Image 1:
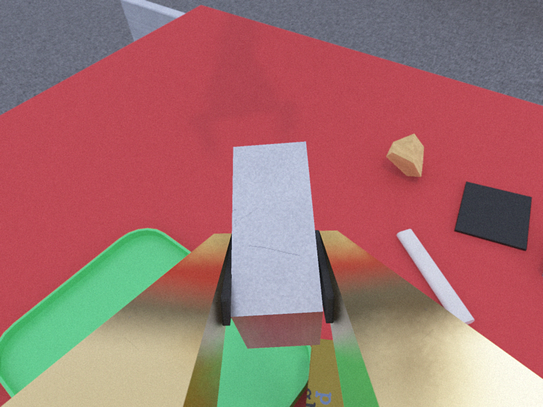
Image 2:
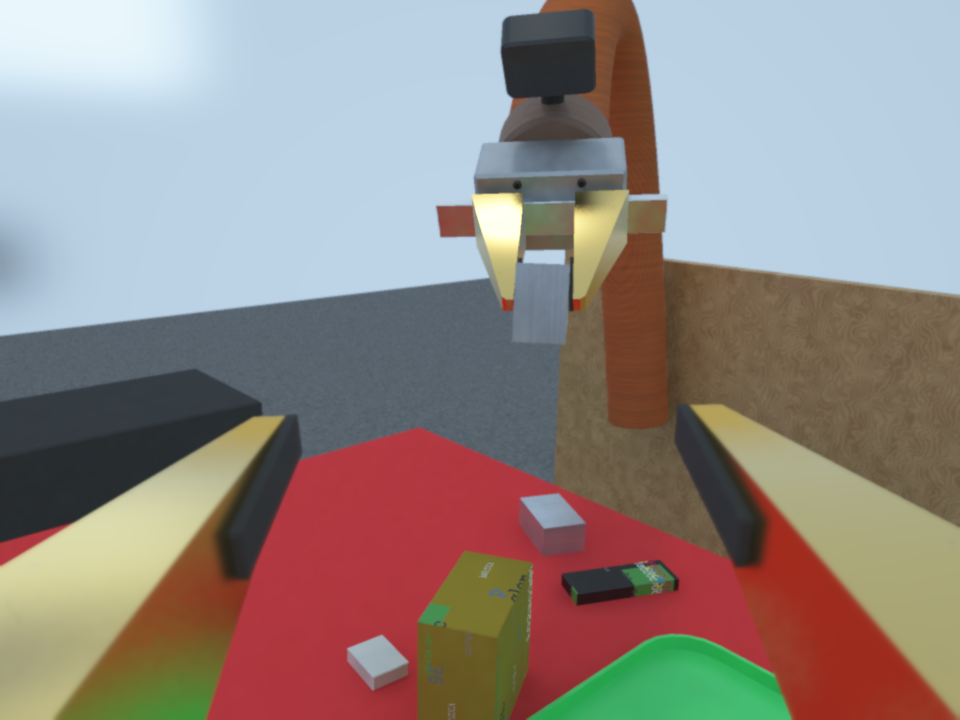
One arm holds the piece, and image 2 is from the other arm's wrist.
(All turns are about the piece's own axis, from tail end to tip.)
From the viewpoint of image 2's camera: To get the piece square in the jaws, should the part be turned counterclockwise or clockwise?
counterclockwise
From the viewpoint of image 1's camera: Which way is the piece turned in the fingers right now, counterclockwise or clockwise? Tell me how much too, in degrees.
3 deg counterclockwise
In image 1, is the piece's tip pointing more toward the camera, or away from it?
away
